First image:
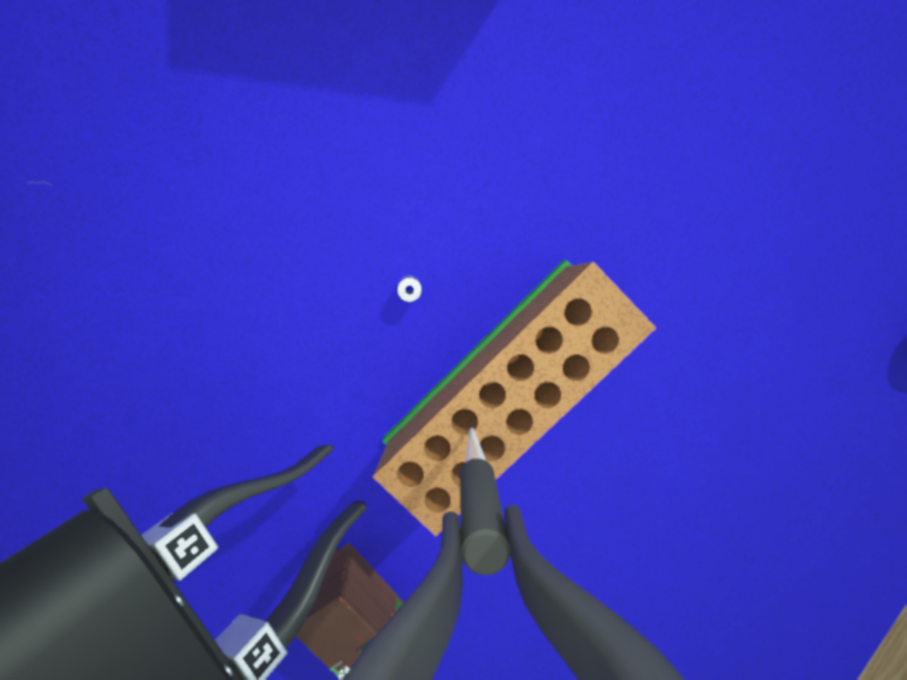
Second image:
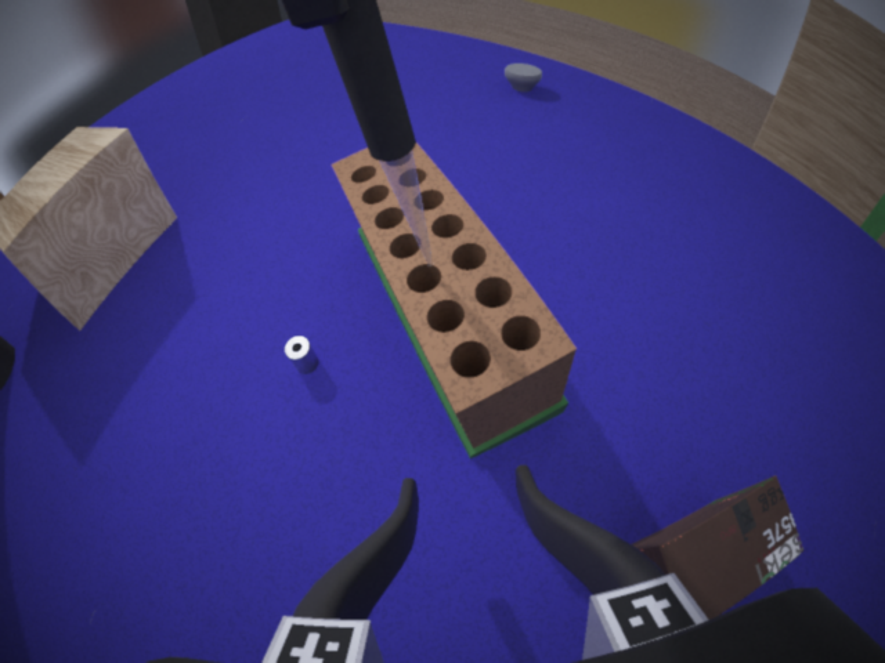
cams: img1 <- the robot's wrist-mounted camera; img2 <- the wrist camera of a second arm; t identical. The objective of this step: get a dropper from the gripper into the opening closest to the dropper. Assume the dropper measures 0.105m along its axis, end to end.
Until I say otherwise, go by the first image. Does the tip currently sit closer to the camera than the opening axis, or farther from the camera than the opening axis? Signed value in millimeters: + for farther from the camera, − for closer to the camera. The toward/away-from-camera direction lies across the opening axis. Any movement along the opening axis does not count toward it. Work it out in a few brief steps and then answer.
The first image: tip at (471, 429), opening at (464, 421)
The second image: tip at (430, 264), opening at (423, 278)
Let g be the gap along the axis, d the offset away from the first image's camera, and s the offset to the right in the first image
s ≈ 3.0 mm
In the first image it looks 4.1 mm out along the axis: 0.29 g + 0.96 d - 0.02 s = 4.1
In the second image it looks 3.8 mm out along the axis: 0.62 g - 0.41 d + 0.67 s = 3.8
Solving: g = 4.8 mm, d = 2.9 mm
So: 2.9
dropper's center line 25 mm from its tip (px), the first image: (473, 448)
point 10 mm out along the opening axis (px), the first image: (465, 428)
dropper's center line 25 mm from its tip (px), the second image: (415, 217)
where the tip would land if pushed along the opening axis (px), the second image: (433, 272)
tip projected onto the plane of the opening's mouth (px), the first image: (471, 426)
